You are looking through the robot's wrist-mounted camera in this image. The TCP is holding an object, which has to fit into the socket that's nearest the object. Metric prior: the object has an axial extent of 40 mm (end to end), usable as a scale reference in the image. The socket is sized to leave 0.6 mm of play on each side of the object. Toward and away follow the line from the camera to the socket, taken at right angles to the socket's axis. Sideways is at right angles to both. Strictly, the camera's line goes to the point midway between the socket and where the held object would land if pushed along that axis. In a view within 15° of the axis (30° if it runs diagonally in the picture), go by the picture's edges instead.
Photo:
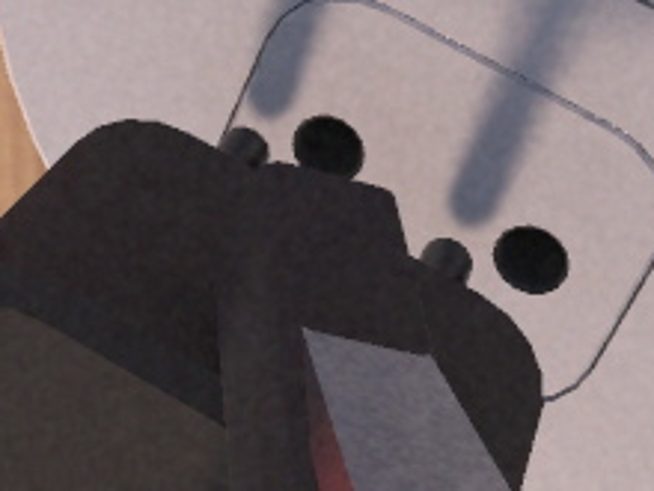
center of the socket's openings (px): (428,204)
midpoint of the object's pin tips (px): (346,202)
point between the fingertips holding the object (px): (220,402)
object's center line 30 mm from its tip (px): (221,419)
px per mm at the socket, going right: 12.1
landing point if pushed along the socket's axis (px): (353,190)
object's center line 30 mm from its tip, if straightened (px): (215,433)

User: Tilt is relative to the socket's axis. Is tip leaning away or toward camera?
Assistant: away

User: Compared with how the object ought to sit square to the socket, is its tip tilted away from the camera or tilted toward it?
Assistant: Away from the camera
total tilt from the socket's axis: 2 deg
